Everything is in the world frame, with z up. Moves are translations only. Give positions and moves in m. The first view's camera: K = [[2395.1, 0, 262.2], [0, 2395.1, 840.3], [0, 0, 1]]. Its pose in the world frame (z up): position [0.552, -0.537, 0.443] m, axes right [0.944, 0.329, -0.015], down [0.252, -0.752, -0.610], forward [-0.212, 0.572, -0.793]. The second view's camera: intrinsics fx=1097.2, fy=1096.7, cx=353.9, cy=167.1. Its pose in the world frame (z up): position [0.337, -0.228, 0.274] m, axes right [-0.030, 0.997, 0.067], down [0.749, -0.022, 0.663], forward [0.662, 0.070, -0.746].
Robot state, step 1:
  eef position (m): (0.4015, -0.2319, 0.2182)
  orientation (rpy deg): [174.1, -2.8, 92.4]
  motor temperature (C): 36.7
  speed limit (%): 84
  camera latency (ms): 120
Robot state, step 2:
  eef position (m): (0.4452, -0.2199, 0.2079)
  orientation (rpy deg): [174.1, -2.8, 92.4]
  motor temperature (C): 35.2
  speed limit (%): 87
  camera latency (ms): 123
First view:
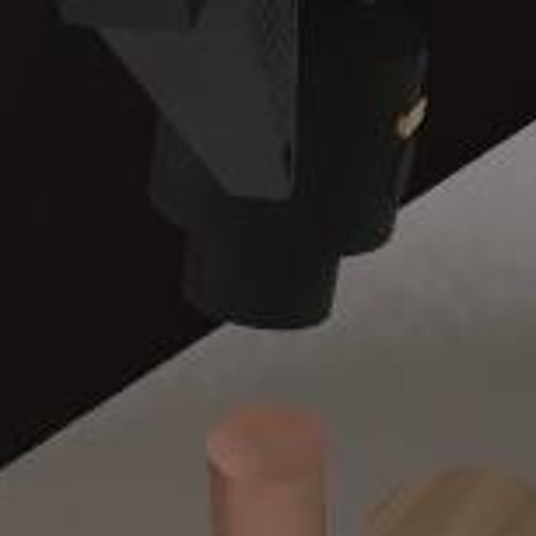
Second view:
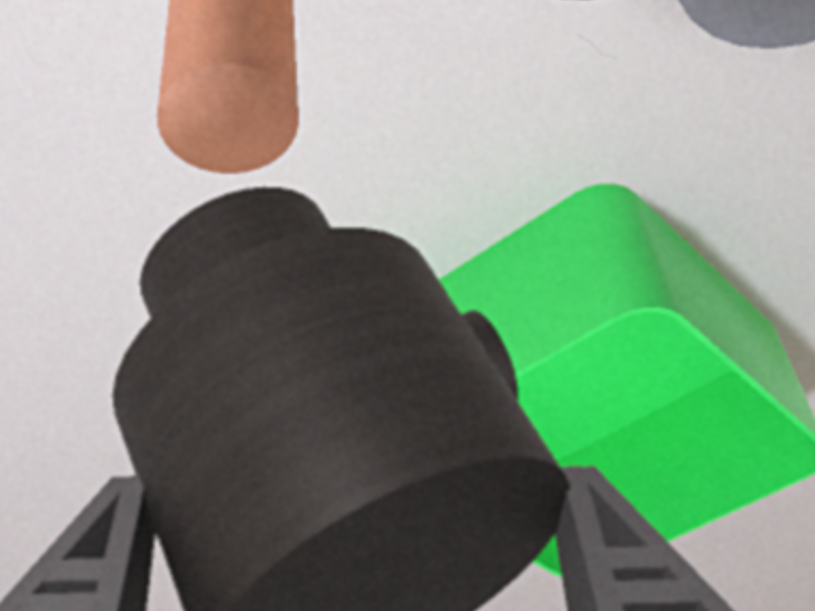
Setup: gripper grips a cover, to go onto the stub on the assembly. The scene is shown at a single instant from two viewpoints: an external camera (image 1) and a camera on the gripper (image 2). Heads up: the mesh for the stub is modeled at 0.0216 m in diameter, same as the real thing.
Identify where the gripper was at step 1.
(0.4015, -0.2319, 0.2182)
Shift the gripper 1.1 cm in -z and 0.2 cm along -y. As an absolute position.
(0.4452, -0.2219, 0.1969)
